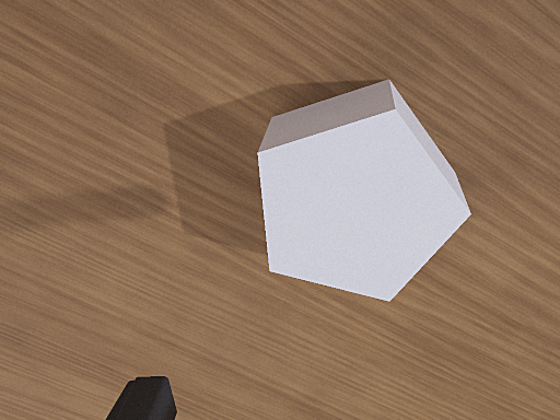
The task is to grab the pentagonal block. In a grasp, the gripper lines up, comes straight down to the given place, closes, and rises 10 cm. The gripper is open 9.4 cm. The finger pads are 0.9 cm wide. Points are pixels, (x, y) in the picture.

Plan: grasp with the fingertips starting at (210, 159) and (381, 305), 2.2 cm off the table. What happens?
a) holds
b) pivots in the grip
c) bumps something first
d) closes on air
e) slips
e
